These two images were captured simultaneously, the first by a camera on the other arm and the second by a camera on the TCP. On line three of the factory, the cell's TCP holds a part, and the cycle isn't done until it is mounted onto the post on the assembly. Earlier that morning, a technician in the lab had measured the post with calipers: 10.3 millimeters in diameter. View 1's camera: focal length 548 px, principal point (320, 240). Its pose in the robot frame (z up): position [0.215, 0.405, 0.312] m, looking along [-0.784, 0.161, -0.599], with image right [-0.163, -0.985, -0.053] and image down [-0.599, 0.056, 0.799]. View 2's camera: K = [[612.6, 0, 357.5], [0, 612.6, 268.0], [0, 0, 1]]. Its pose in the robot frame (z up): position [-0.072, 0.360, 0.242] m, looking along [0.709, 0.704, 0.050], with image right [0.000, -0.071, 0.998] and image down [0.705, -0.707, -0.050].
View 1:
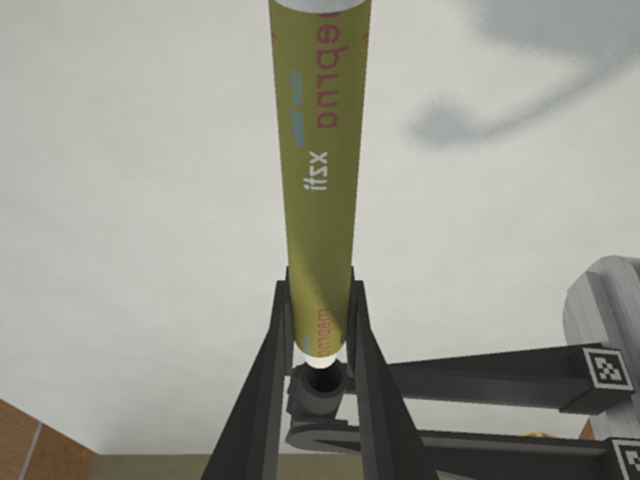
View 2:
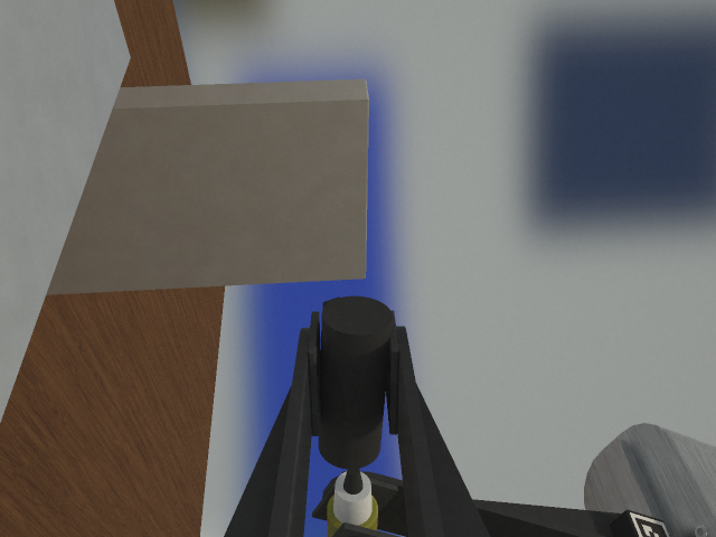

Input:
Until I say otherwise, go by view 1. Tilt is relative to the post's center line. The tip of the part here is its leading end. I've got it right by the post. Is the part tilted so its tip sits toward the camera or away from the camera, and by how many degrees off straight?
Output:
Tip away from the camera, 2.0°

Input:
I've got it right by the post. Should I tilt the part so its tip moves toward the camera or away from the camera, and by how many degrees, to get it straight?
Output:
Tip toward the camera, 2.0°

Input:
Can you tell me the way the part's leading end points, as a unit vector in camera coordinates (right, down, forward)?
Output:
[0.12, -0.65, -0.75]

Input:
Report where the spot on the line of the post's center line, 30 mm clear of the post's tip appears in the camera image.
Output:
(320, 404)

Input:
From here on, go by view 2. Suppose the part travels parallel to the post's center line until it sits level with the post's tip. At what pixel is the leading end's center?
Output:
(348, 474)

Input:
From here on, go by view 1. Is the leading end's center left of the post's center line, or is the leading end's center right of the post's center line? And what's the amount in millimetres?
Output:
1 mm right

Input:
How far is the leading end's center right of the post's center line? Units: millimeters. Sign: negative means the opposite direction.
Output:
1

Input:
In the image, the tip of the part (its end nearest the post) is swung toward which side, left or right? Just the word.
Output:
right

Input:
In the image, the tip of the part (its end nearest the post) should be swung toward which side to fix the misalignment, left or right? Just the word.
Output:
left

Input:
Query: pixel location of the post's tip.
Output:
(320, 363)

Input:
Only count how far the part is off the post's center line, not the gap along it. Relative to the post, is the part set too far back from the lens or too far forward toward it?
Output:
Too far back from the lens, 1 mm.

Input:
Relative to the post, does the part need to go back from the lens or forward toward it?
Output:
Forward toward the lens, 1 mm.

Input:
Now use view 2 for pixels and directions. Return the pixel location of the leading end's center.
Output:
(349, 446)

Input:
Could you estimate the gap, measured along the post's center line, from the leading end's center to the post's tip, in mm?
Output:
11

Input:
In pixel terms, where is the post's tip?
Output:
(353, 470)

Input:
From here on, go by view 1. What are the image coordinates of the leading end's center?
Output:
(324, 375)

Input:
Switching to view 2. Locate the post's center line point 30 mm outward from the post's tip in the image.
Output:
(355, 386)

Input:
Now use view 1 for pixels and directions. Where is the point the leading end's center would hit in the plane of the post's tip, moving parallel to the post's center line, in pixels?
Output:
(324, 359)

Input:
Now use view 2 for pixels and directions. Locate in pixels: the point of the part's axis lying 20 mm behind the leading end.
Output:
(353, 380)
